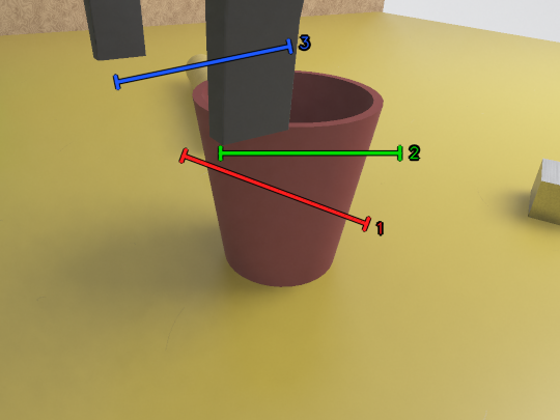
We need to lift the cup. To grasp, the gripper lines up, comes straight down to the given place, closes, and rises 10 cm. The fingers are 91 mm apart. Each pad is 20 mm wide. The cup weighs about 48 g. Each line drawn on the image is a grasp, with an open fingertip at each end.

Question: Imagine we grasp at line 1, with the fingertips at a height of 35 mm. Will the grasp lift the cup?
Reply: Yes
